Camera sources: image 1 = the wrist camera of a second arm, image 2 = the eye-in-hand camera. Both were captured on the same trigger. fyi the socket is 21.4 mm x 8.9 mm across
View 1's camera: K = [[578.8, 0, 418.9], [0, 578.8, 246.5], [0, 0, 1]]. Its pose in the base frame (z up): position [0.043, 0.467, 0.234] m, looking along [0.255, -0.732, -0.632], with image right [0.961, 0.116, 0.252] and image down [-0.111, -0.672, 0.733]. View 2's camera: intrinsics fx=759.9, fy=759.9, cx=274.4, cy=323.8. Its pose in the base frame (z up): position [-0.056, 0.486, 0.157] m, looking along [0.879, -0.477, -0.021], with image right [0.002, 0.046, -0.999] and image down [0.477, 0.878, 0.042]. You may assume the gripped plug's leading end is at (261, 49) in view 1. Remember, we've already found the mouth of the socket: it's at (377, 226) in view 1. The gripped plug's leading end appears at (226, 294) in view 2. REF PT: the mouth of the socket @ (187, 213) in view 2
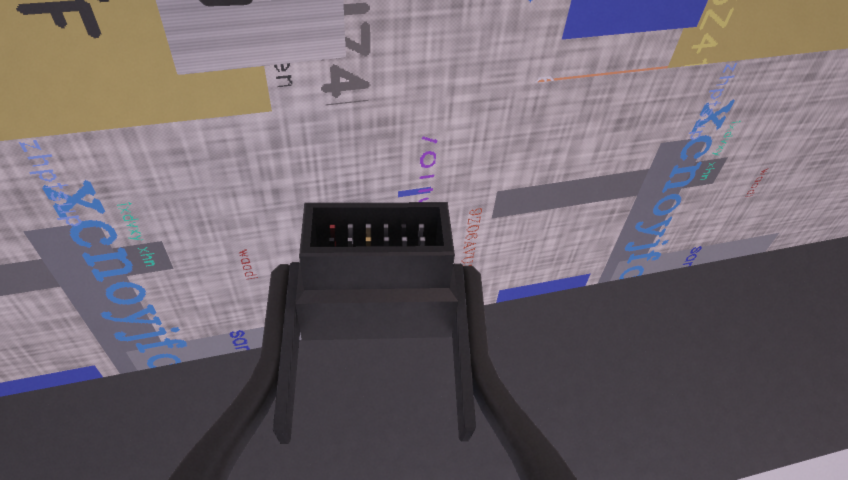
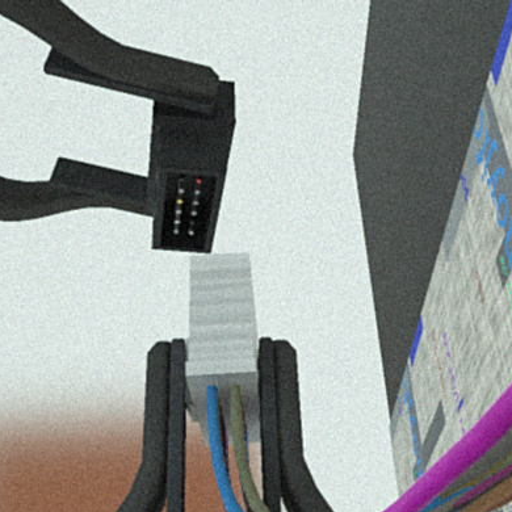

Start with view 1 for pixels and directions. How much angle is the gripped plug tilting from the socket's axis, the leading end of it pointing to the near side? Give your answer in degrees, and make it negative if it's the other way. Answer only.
0

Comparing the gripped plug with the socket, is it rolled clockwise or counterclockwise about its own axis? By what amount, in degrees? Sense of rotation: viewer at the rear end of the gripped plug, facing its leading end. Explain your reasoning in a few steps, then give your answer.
Across its leading end, its midline runs from (177, 58) to (339, 42)
Matched to the socket, that would run from (179, 48) to (341, 51)
So it's rolled about 13° counterclockwise
Final answer: Counterclockwise, 13 deg

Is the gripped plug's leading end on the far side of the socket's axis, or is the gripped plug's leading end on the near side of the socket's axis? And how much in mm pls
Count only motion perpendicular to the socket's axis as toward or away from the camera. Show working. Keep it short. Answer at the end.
View 1: leading end at (261, 49), socket at (377, 226)
View 2: leading end at (226, 294), socket at (187, 213)
Let g be the gap along the axis, d the offset away from view 1's camera, and s the offset to the right in view 1
s ≈ -14.8 mm
In view 1 it looks 23.2 mm out along the axis: 0.69 g + 0.72 d + 0.08 s = 23.2
In view 2 it looks 6.3 mm across the axis (right is positive): 1.0 d + 0.02 s = 6.3
Solving: g = 28.5 mm, d = 6.6 mm
Final answer: Far side, 6.6 mm

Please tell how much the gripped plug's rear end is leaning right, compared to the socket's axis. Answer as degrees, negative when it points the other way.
0

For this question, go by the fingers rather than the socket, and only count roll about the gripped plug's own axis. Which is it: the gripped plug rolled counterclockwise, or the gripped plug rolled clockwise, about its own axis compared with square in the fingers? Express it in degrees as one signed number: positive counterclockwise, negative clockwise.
+5

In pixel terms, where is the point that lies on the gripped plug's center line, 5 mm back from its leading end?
(254, 13)

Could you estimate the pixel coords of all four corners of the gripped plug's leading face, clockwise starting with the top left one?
(176, 41), (333, 26), (346, 58), (177, 76)

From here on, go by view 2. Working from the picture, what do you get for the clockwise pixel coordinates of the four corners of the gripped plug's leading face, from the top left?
(190, 254), (249, 250), (257, 328), (206, 331)

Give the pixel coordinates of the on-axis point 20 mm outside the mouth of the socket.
(185, 301)

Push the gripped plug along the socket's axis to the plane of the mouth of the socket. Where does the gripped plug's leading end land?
(224, 159)

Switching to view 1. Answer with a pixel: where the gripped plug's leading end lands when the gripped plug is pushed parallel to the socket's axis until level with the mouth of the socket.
(285, 205)
